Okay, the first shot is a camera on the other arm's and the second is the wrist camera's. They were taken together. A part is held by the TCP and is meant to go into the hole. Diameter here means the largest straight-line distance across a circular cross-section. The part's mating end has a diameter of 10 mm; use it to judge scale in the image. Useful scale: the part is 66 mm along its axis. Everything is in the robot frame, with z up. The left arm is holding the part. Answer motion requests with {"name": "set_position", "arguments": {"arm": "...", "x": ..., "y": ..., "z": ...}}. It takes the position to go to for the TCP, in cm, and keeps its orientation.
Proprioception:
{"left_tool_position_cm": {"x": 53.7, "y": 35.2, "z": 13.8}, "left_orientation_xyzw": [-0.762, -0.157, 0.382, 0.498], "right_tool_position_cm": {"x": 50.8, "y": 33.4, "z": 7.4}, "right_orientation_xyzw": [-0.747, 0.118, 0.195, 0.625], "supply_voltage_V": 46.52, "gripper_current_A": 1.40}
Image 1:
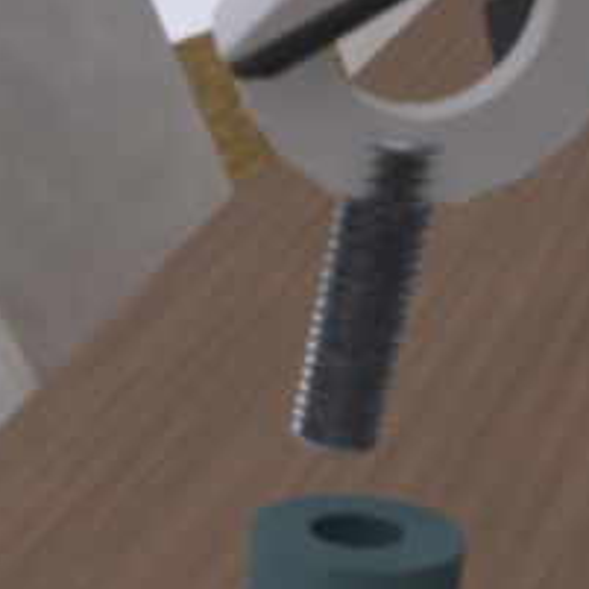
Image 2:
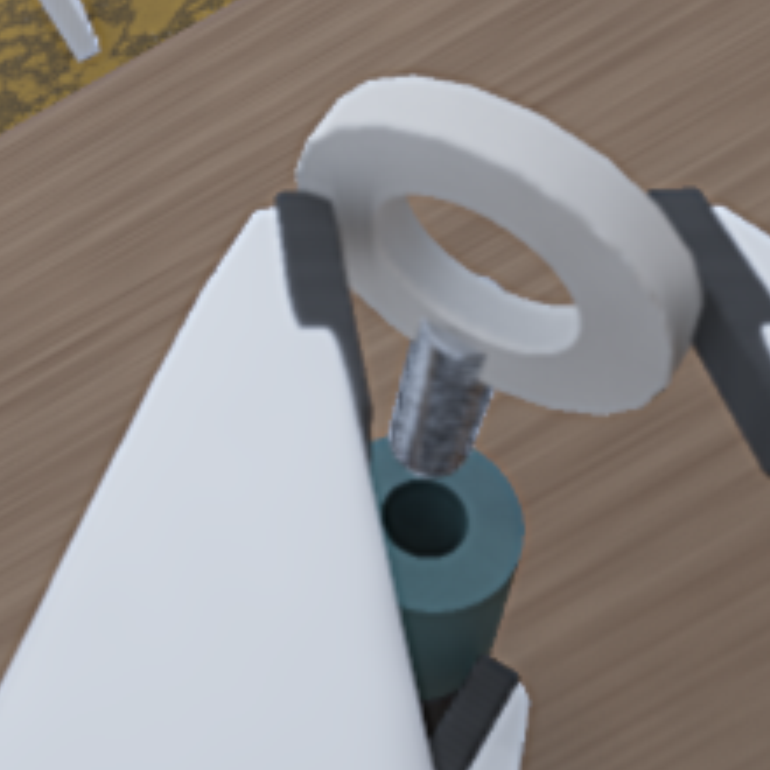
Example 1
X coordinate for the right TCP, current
50.8 cm
